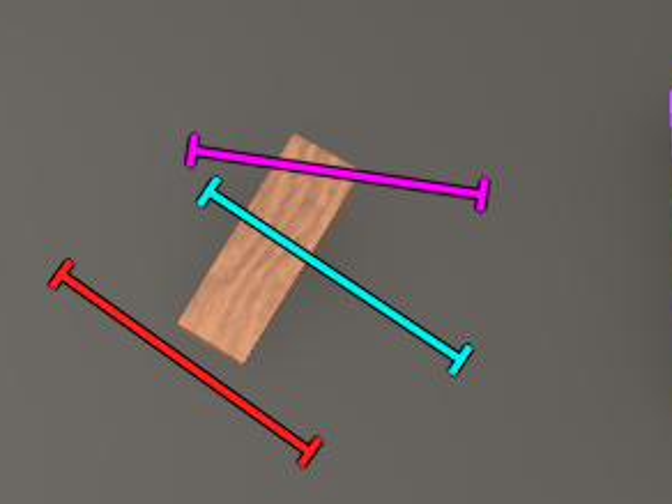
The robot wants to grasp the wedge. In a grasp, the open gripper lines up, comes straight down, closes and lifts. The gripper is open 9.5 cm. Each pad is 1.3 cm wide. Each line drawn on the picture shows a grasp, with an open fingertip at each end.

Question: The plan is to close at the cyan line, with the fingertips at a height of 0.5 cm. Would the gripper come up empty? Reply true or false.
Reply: false
